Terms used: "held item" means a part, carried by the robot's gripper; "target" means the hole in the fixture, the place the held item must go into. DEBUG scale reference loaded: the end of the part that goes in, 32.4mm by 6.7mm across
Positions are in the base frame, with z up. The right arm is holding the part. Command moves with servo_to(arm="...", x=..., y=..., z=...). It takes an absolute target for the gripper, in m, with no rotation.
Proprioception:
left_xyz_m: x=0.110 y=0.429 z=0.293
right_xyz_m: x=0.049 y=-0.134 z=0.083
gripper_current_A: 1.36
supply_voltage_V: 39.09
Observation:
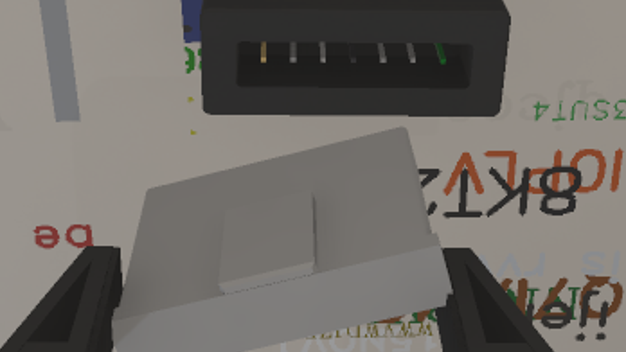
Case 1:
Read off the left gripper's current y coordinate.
0.429 m

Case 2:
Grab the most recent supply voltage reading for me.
39.09 V

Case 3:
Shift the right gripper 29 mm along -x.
servo_to(arm="right", x=0.020, y=-0.134, z=0.083)
